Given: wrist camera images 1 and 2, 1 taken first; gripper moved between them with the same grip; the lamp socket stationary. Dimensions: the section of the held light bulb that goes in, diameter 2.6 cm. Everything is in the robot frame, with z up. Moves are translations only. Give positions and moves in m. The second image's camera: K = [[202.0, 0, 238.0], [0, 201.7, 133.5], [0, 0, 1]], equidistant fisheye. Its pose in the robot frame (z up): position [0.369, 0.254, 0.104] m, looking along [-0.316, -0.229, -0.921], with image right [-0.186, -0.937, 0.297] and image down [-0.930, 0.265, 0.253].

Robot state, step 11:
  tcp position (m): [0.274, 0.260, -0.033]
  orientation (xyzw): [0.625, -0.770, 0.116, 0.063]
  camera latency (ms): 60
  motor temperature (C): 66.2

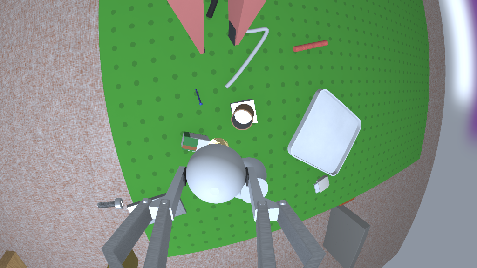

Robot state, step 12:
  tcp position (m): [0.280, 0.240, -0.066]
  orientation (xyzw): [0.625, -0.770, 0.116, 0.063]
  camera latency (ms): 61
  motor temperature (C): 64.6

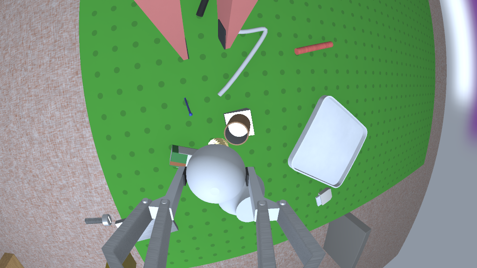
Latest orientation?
[0.625, -0.770, 0.116, 0.063]

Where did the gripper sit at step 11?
[0.274, 0.260, -0.033]

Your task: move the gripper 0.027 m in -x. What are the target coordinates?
[0.253, 0.240, -0.066]
